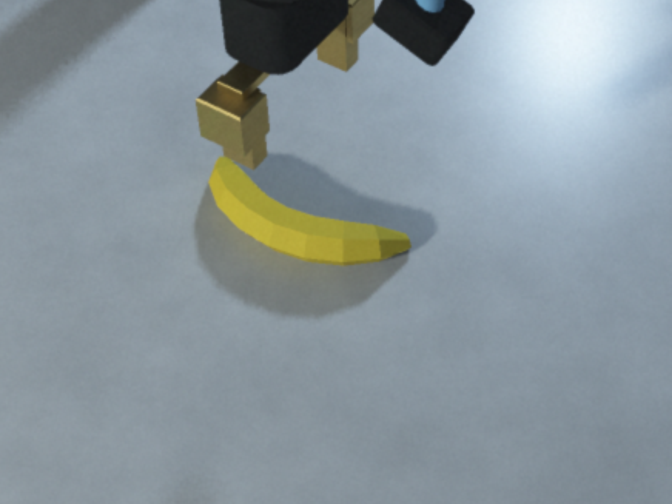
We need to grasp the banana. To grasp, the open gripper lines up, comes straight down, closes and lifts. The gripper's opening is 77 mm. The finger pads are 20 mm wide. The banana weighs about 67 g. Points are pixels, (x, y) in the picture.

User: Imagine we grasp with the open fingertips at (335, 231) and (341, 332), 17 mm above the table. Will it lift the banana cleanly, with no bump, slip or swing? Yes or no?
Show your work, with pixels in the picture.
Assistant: Way in: a finger hits the banana at (319, 217).
Answer: No
